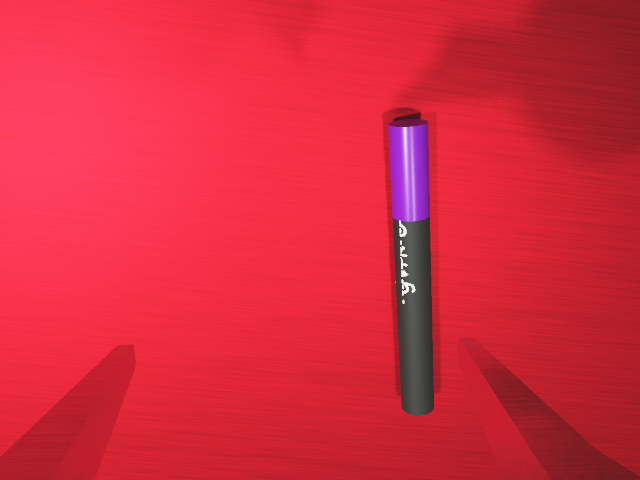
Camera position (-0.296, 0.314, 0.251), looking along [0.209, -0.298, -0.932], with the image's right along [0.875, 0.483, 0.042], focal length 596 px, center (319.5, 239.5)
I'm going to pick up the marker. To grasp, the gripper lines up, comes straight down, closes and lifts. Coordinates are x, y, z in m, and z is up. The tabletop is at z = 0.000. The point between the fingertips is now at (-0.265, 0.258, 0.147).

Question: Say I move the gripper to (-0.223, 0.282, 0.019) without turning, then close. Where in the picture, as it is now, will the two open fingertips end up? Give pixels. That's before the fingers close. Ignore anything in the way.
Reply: (333, 177) and (493, 175)

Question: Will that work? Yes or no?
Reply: No

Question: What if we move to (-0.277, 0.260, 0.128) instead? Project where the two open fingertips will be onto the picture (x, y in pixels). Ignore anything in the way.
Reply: (107, 278) and (394, 274)

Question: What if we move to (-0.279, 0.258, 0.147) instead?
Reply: (67, 325) and (398, 318)

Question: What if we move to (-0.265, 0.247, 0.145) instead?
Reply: (117, 388) and (427, 381)

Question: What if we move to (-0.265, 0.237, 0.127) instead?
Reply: (122, 374) and (389, 368)

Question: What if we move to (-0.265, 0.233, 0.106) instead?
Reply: (136, 342) and (372, 337)

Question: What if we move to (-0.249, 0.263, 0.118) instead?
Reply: (231, 300) and (490, 295)

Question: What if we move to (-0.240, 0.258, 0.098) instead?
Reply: (259, 294) and (484, 291)
